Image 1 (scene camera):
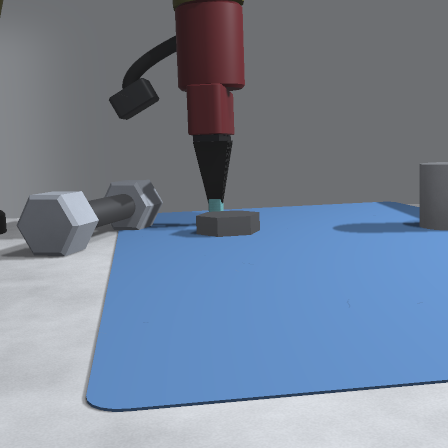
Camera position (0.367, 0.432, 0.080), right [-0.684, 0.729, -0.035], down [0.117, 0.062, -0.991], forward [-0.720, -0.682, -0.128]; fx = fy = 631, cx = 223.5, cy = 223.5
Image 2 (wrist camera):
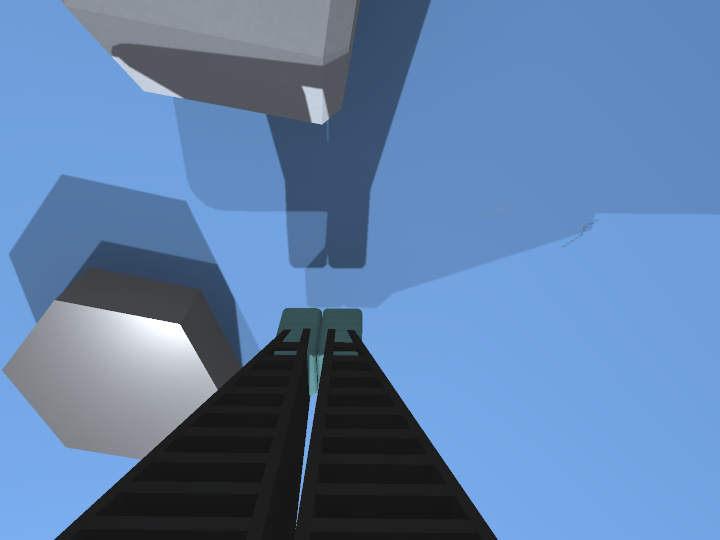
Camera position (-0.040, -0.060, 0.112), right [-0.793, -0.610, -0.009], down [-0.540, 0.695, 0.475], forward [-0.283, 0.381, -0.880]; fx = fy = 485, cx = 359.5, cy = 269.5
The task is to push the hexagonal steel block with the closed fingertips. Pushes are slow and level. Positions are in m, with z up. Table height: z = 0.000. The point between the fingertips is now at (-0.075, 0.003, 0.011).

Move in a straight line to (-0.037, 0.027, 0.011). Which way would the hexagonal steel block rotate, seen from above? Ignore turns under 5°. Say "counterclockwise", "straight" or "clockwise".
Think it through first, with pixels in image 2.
The push goes from (323, 328) to (144, 311).
In image 2, it goes mostly left.
The center of mass is at (131, 370). Projected to the push's height, it's at (126, 377).
The push's line passes above the center of mass.
Pushing left, above the center of mass, turns it counterclockwise.
Answer: counterclockwise
